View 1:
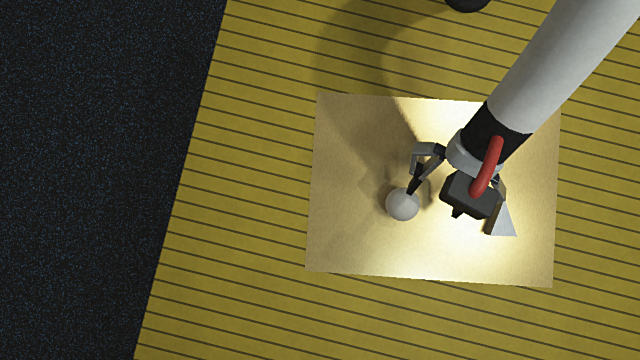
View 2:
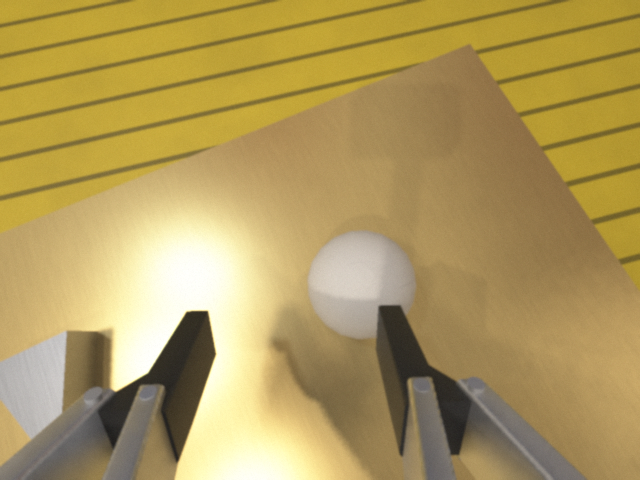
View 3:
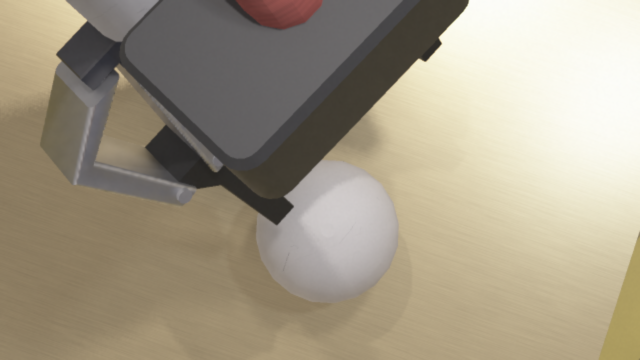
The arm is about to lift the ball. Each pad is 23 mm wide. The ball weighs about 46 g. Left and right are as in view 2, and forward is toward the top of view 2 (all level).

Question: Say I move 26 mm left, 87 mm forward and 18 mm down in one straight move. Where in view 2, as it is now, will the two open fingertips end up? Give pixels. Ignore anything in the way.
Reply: [183, 156] and [312, 152]

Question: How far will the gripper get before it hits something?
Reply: About 16 mm

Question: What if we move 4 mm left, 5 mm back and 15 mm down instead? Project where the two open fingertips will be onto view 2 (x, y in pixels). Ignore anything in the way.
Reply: [213, 345] and [363, 341]

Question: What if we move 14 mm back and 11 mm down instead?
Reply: [217, 367] and [374, 363]
